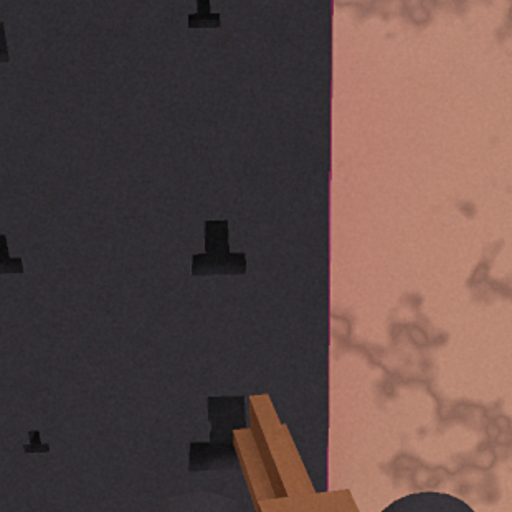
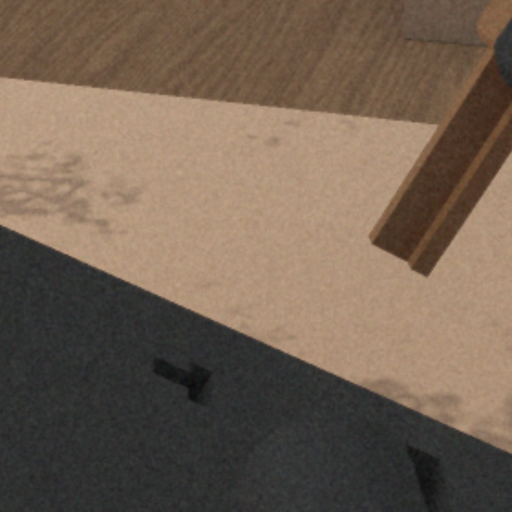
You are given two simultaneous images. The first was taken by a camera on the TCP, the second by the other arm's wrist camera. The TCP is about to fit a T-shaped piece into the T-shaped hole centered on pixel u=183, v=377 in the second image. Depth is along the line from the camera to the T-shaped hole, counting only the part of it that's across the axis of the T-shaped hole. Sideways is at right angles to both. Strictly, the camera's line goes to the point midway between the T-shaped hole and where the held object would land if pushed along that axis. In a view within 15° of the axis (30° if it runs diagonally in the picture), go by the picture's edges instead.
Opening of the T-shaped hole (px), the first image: (217, 248)
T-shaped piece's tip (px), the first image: (259, 418)
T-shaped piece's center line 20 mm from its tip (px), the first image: (288, 492)
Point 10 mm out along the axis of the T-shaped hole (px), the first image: (216, 269)
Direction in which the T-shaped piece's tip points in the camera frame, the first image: [-0.23, -0.55, 0.80]
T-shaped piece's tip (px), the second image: (395, 253)
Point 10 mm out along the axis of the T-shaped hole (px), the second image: (218, 322)
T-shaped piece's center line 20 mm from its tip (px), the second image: (483, 119)
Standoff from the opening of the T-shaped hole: 27.2 mm
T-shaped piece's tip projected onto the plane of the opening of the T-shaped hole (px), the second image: (290, 402)
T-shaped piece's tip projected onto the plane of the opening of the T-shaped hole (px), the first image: (253, 343)
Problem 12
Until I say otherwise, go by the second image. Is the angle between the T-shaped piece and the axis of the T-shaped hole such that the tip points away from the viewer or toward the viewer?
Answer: Toward
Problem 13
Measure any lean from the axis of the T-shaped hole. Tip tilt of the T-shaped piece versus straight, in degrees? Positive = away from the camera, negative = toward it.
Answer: -9°
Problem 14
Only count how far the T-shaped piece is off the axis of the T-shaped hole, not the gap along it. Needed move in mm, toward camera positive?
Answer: 10.5 mm
